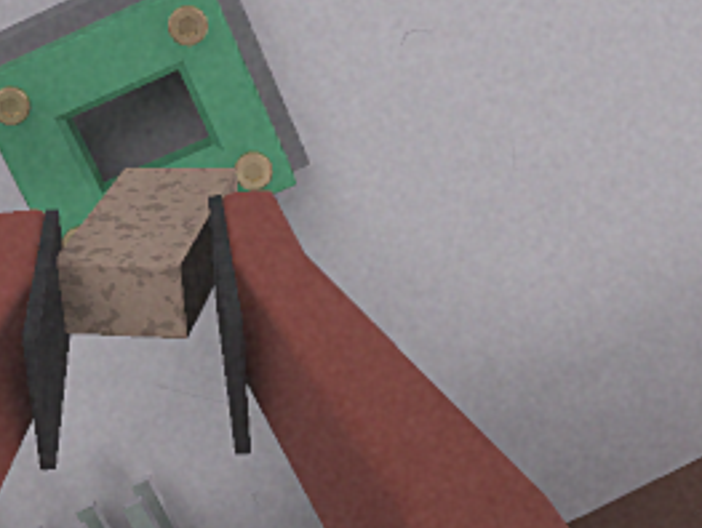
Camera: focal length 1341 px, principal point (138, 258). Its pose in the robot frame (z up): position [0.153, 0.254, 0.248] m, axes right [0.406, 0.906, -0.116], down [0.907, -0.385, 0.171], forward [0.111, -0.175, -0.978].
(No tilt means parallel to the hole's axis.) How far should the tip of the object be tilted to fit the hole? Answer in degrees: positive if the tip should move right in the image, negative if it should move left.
-13°

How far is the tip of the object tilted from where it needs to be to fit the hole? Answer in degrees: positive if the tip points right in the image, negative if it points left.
+13°

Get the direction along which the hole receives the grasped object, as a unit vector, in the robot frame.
[-0.19, 0.00, -0.98]

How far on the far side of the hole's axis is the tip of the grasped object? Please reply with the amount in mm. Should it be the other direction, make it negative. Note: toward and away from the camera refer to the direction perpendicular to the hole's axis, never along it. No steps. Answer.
5.7

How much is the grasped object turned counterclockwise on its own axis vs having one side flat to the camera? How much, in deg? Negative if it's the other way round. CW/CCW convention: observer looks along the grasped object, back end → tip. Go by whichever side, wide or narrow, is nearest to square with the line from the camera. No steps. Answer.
35

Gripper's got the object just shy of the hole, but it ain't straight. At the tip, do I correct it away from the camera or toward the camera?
Away

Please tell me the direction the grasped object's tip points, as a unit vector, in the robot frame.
[-0.18, 0.26, -0.95]

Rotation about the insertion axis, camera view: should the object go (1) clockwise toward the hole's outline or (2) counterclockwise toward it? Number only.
2
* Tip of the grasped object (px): (184, 200)
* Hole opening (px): (139, 134)
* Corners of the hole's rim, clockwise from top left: (64, 121), (178, 70), (213, 146), (101, 195)
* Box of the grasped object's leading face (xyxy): [126, 166, 241, 233]
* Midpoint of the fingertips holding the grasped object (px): (138, 259)
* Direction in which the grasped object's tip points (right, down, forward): [0.28, -0.42, 0.86]

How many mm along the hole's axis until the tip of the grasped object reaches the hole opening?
Unclear from nearly end-on: probably 10 to 33 mm. A side view would help.
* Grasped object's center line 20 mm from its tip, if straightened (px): (183, 242)
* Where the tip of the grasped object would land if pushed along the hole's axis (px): (184, 171)
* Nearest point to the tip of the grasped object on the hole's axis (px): (135, 160)
